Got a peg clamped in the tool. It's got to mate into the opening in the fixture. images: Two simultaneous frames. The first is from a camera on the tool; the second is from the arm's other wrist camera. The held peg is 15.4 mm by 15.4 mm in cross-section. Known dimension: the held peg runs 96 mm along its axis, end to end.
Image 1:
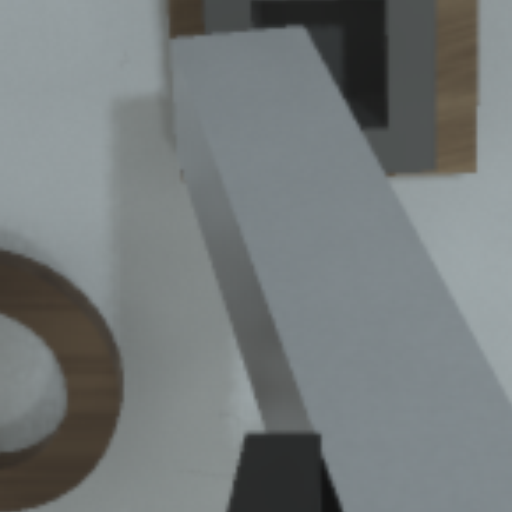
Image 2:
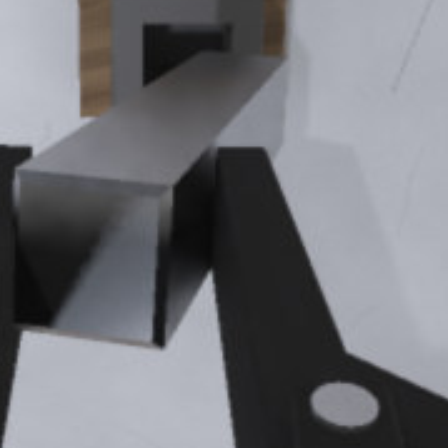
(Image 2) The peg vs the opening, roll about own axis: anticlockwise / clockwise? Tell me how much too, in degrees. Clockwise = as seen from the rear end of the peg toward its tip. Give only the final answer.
Clockwise, 1°
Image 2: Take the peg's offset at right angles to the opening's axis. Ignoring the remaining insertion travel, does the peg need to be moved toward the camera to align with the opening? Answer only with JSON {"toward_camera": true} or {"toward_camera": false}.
{"toward_camera": true}
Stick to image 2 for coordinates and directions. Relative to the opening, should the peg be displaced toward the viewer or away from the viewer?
Toward the viewer
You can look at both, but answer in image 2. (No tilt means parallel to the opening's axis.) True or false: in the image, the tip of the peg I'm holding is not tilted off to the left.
True
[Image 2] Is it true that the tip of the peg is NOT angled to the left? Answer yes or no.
yes
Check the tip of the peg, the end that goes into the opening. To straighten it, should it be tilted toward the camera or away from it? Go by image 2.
Toward the camera
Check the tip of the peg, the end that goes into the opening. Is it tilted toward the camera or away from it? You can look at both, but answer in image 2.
Away from it
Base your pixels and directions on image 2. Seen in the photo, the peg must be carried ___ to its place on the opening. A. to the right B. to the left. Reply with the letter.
B
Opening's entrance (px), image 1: [320, 65]
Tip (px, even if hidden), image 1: [237, 88]
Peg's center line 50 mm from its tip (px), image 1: [347, 346]
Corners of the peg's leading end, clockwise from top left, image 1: [178, 41], [292, 30], [292, 132], [183, 144]
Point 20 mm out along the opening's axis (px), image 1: [318, 105]
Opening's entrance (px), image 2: [187, 65]
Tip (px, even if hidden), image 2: [243, 95]
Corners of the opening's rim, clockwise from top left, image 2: [142, 23], [232, 23], [230, 105], [142, 105]
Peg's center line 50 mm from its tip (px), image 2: [186, 155]
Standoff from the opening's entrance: 13.1 mm
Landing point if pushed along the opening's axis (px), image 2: [237, 67]
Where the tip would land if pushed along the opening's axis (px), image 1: [244, 64]
